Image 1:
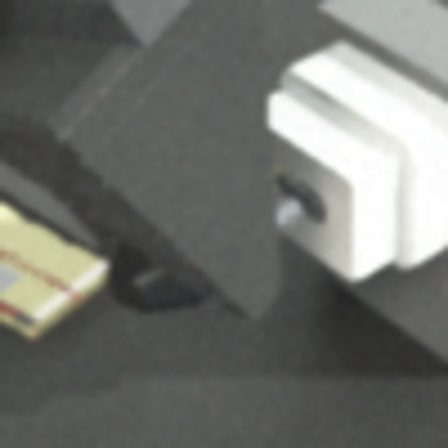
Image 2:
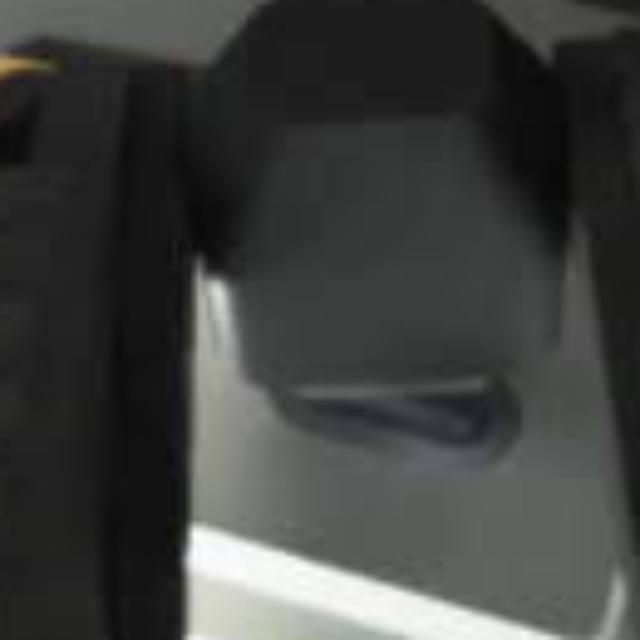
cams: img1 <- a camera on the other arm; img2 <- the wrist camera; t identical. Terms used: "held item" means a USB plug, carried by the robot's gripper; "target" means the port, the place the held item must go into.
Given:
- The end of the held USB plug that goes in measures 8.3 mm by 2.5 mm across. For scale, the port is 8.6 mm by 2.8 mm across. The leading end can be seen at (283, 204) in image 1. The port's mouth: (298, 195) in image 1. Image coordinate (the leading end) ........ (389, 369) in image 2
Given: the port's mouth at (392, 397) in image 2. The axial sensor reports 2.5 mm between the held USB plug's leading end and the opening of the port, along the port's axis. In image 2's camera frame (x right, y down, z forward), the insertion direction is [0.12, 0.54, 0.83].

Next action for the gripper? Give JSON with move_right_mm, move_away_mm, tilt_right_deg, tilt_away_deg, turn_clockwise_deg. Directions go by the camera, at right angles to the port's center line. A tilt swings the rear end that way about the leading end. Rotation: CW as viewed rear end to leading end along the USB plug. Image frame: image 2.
{"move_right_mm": 0.0, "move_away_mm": -0.1, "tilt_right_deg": -1, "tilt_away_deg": -1, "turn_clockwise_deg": 21}
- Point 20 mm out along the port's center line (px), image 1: (170, 264)
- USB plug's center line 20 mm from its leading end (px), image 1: (152, 275)
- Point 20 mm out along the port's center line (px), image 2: (366, 163)
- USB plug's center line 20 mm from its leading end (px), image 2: (373, 118)
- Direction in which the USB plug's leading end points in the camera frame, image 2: [0.10, 0.55, 0.83]
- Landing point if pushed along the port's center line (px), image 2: (392, 395)
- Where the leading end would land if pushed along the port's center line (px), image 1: (298, 195)
